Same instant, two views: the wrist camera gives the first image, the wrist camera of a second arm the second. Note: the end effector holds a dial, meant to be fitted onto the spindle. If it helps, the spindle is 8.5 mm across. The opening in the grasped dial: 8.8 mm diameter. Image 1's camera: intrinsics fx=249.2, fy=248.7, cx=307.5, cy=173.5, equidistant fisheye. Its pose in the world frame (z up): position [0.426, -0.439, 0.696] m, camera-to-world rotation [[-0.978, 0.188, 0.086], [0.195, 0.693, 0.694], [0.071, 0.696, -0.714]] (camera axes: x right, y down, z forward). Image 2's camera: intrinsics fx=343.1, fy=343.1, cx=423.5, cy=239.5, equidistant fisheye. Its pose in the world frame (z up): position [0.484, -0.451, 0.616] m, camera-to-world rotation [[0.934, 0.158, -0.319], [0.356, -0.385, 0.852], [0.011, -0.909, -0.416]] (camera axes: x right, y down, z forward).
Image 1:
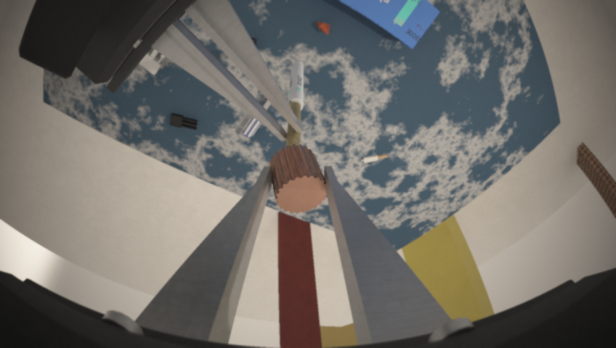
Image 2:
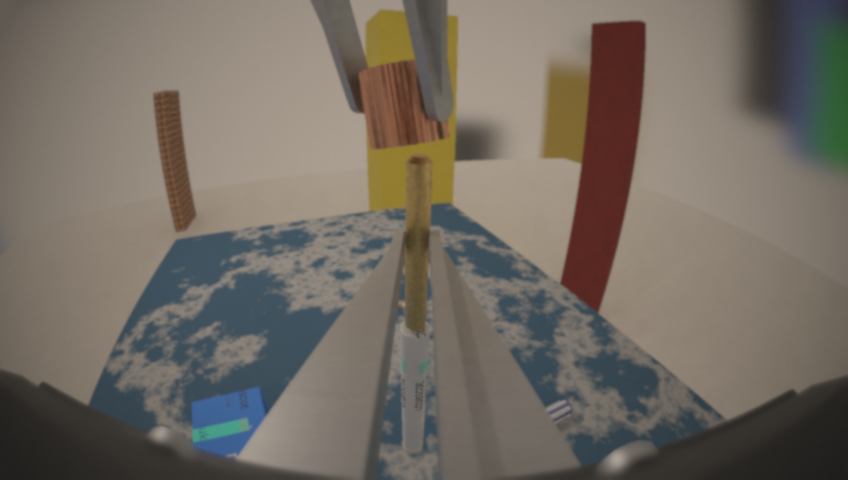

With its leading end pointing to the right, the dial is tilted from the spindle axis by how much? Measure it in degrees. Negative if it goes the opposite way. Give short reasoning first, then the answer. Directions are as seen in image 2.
Leading end at [410, 142]
20 mm back along its center line: [400, 77]
If it were straight, that would be at [411, 76]
The difference has a component of 12.0 px to the left
At about 3.44 px/mm, that's 12.0 / 3.44 = 3.5 mm
Its back end leans asin(3.5 / 20) = 10° that way, so its leading end points to the right
=> 10

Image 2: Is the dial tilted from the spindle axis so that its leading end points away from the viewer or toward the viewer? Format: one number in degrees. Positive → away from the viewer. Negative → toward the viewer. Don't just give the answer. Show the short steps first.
If it were straight, the dial would be seen about 78° from end-on
It's seen about 86° from end-on
Its back end leans 86 - 78 = 8° away from the viewer, so its leading end points toward the viewer
=> -8

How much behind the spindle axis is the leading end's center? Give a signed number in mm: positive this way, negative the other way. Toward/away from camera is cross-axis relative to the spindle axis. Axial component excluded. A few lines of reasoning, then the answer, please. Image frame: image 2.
Image 2: leading end at [410, 142], spindle at [419, 155]
Image 1: leading end at [292, 163], spindle at [292, 164]
Let g be the gap along the axis, d the offset away from image 2's camera, and s the offset to the right in image 2
s ≈ -3.0 mm
In image 2 it looks 4.0 mm out along the axis: 0.97 g + 0.25 d = 4.0
In image 1 it looks 0.1 mm across the axis (right is positive): 0.61 d - 0.79 s = 0.1
Solving: g = 5.1 mm, d = -3.7 mm
=> -3.7

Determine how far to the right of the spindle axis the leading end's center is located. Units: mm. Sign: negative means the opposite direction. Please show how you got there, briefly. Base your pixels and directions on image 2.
Leading end at [410, 142], spindle at [419, 155]
Gap along the axis ≈ 5.1 mm
Pushed straight on, it lands at [409, 158]
Its miss has a component of 9.8 px to the left
Scale that way ≈ 3.22 px/mm
Offset = 9.8 / 3.22 = 3.0 mm
=> -3.0
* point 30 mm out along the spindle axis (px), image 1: [290, 206]
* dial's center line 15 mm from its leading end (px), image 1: [298, 183]
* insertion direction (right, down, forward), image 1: [-0.02, -0.67, 0.75]
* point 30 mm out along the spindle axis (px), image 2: [422, 60]
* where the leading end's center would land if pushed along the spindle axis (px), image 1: [292, 157]
